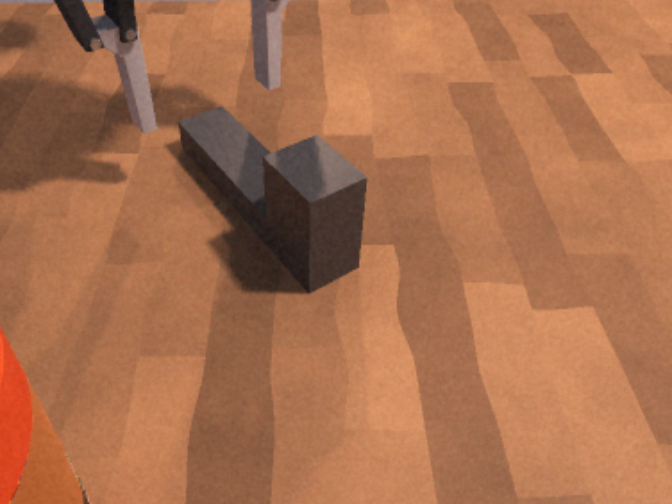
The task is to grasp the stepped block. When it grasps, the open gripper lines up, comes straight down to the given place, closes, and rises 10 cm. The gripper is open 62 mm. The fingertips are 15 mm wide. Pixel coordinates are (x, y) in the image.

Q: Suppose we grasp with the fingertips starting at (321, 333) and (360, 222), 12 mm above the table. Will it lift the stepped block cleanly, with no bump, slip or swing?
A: No
